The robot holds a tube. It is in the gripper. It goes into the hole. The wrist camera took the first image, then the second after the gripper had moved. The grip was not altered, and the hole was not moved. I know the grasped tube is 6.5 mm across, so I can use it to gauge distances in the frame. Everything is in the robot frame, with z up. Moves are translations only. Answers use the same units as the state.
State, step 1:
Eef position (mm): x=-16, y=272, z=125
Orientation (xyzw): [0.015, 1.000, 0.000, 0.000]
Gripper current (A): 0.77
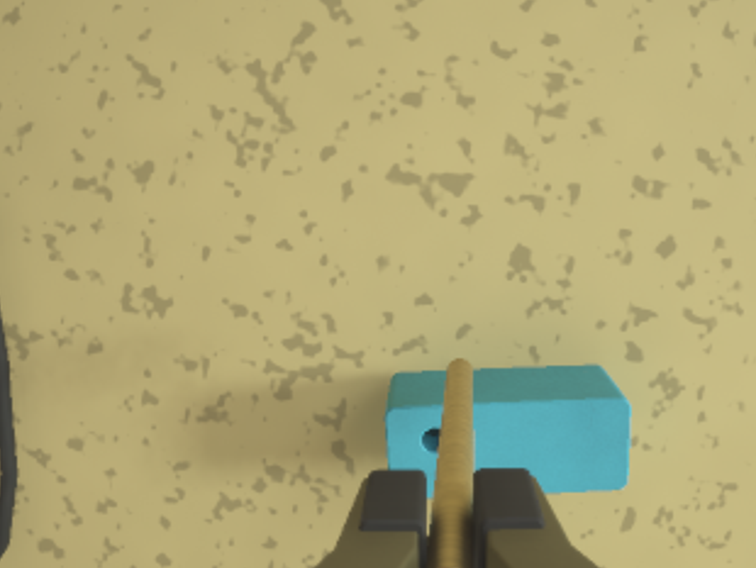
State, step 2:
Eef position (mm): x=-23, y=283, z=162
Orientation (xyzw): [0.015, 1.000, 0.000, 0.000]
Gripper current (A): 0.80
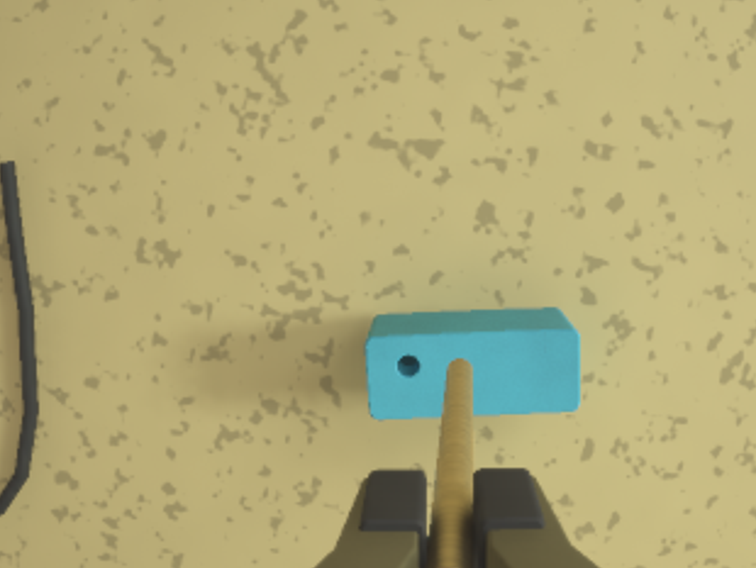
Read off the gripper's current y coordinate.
283

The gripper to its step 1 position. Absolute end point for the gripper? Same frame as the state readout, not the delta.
x=-16, y=272, z=125
